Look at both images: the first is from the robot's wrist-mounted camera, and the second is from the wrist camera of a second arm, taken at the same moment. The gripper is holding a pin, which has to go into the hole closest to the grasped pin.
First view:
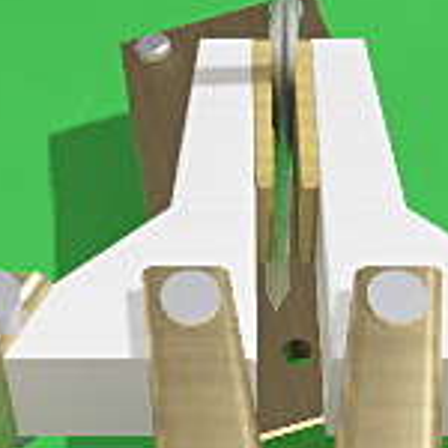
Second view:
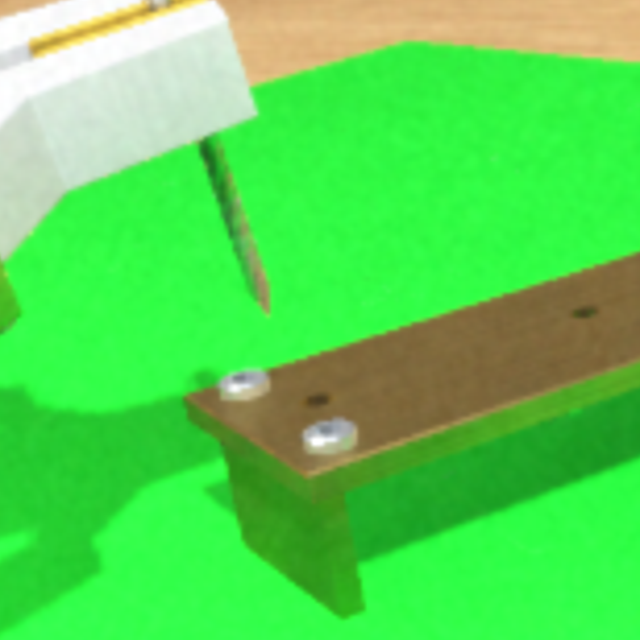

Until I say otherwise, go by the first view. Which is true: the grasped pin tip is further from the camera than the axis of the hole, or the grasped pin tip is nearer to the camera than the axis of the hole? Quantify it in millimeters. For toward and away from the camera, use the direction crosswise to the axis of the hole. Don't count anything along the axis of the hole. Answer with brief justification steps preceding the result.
The first view: leading end at (275, 309), hole at (295, 352)
The second view: leading end at (267, 315), hole at (317, 400)
Let g be the gap along the axis, d the offset away from the first view's camera, and s the offset to the right in the first view
s ≈ -0.9 mm
In the first view it looks 4.9 mm out along the axis: 0.66 g + 0.75 d = 4.9
In the second view it looks 10.3 mm out along the axis: 0.94 g + 0.13 d - 0.32 s = 10.3
Solving: g = 11.1 mm, d = -3.2 mm
Final answer: 3.2 mm nearer

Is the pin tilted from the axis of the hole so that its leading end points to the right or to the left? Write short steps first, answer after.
Leading end at (275, 309)
30 mm back along its center line: (281, 128)
If it were straight, that would be at (216, 101)
The difference has a component of 54.2 px to the right
At about 10.14 px/mm, that's 54.2 / 10.14 = 5.3 mm
Its top leans asin(5.3 / 30) = 10° that way, so its leading end points to the left
Final answer: Left

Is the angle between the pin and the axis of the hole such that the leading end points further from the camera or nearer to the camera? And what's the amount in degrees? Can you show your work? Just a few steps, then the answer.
Leading end at (275, 309)
30 mm back along its center line: (281, 128)
If it were straight, that would be at (216, 101)
The difference has a component of 35.6 px nearer to the camera
At about 6.39 px/mm, that's 35.6 / 6.39 = 5.6 mm
Its top leans asin(5.6 / 30) = 11° that way, so its leading end points further from the camera
Final answer: 11° further

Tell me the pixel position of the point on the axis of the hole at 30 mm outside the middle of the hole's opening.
(242, 161)

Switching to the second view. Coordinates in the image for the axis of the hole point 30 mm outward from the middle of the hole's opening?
(266, 143)

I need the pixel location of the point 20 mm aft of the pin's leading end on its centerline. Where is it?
(214, 158)

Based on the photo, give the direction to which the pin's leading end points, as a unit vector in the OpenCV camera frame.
[0.15, 0.80, 0.59]

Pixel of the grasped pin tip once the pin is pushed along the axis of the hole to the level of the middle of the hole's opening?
(286, 407)

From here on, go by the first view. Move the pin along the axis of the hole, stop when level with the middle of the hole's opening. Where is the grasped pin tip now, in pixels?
(294, 376)

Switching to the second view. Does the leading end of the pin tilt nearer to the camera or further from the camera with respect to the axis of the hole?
Further

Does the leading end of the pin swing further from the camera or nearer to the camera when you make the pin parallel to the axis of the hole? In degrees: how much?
14° nearer

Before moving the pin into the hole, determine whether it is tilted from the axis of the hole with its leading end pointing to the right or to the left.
Right

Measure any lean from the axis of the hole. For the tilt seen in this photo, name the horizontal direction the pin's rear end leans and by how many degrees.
Left, 6°
